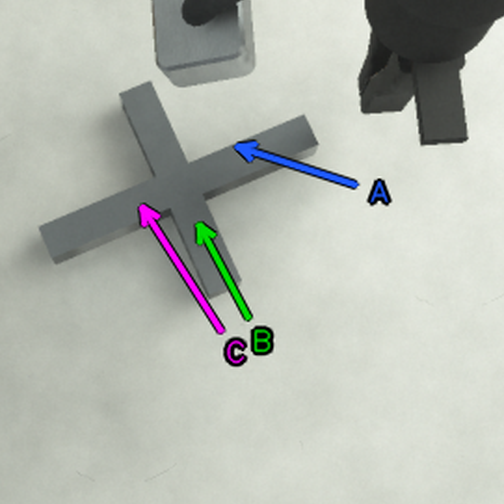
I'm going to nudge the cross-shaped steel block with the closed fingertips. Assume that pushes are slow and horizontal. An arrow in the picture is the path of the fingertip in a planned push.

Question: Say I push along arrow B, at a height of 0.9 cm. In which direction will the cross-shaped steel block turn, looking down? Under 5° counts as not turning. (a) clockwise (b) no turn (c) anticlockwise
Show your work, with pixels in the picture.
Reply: The push goes from (248, 317) to (199, 225).
In the picture, it goes mostly up.
The center of mass is at (179, 189).
The push's line passes through the center of mass.
Pushing up, through the center of mass, slides it with almost no turn.
Answer: b
